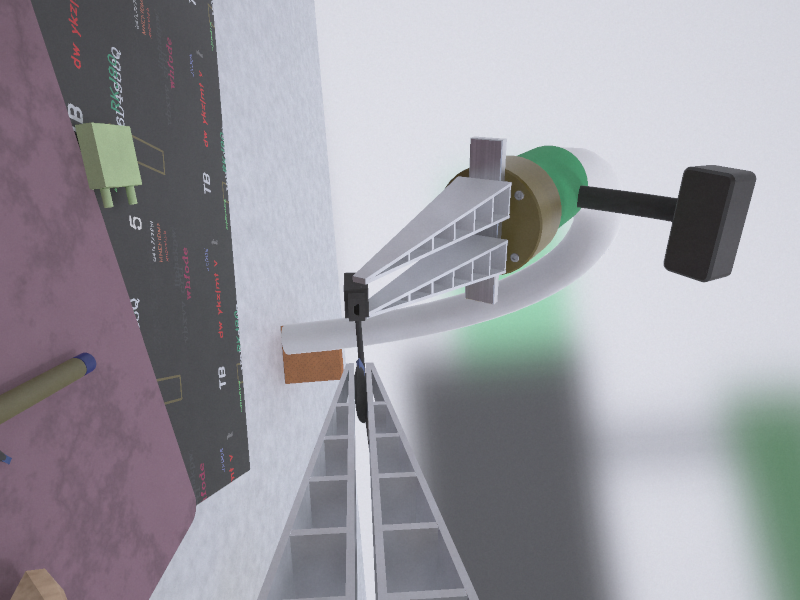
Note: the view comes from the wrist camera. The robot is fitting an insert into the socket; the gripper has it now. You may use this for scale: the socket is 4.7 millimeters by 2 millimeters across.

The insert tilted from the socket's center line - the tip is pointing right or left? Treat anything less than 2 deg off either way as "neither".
neither

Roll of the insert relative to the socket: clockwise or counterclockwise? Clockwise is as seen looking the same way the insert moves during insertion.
Counterclockwise

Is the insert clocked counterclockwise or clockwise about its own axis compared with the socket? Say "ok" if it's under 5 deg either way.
Counterclockwise

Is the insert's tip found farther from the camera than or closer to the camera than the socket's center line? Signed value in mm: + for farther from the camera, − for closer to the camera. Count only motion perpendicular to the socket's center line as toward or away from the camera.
+8

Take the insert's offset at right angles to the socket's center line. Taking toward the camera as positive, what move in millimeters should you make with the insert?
8 mm

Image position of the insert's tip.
(359, 363)

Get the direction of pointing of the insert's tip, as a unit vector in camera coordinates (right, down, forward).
[-0.08, -0.40, 0.92]

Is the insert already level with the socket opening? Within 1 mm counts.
No

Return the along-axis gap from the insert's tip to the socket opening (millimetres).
26 mm

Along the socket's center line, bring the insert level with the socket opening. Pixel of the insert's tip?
(358, 329)
